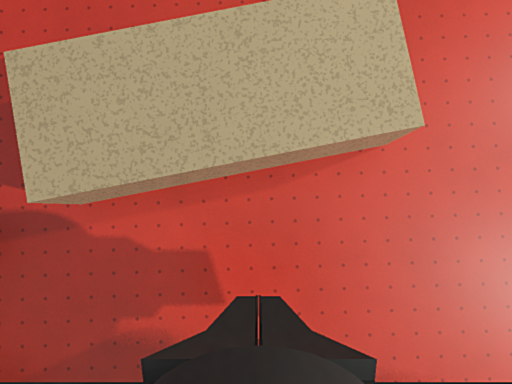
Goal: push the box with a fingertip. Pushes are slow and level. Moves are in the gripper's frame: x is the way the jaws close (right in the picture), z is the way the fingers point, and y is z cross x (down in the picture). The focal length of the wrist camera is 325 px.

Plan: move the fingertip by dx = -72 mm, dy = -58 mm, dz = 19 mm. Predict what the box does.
It slides, and turns clockwise by about 15° (seen from above).

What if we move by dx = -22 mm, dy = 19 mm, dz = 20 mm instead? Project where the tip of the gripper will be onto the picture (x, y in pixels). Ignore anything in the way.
[207, 318]

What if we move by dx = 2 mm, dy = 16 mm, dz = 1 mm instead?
[264, 341]
